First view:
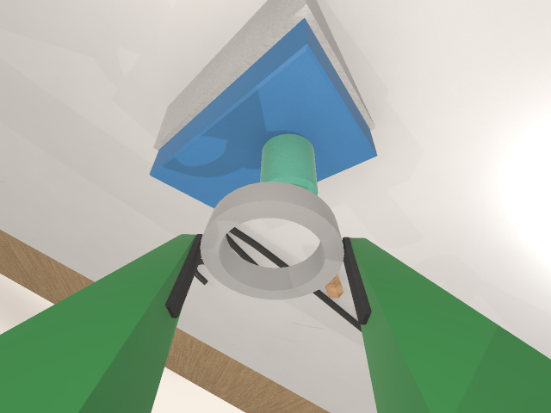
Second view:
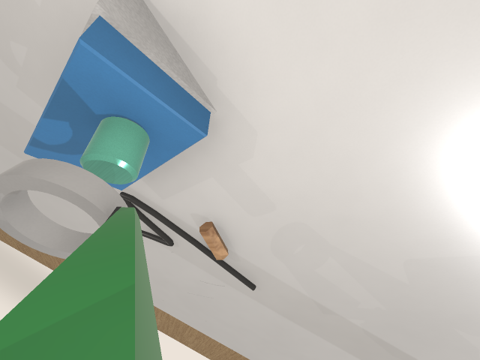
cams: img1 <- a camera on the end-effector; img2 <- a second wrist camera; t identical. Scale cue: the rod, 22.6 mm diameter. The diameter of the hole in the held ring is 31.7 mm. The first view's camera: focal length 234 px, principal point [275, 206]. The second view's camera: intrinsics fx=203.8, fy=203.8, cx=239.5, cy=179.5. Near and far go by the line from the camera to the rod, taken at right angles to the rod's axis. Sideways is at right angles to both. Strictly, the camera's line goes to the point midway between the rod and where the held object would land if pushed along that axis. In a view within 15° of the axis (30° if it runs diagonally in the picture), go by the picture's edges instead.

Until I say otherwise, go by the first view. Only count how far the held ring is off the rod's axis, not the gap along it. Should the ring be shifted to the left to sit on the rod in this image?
No
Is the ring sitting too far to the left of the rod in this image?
Yes
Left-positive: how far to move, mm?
-5 mm
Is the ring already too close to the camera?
Yes
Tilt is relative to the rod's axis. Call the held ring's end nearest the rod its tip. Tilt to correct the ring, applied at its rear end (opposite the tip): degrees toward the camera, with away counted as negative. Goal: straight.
-22.0°
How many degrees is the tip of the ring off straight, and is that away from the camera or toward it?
22.0°, away from the camera
